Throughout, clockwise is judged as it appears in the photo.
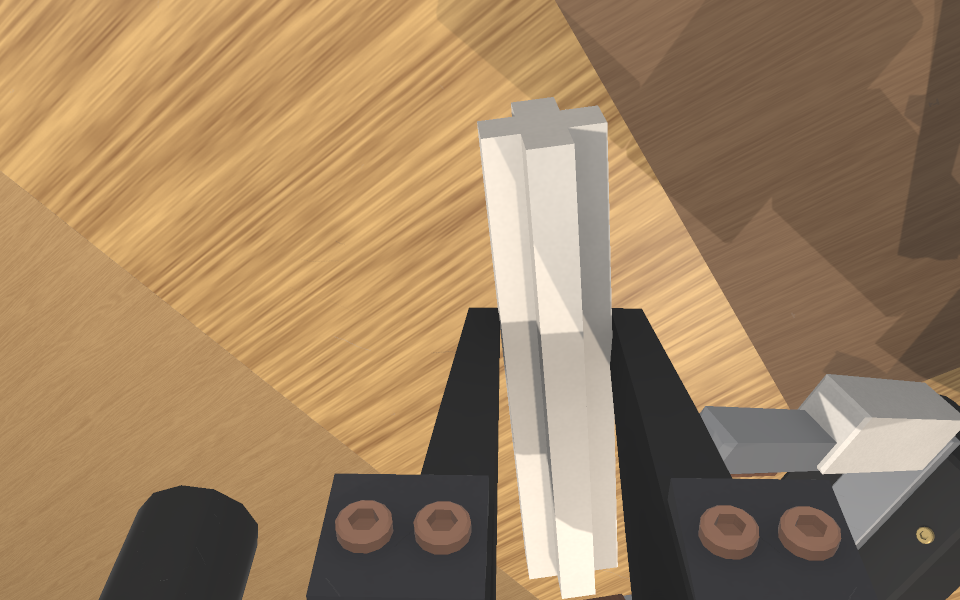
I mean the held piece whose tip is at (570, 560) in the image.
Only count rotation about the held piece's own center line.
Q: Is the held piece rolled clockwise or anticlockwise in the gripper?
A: Anticlockwise
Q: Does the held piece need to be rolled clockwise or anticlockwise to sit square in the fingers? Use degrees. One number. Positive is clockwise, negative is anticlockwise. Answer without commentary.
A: +7
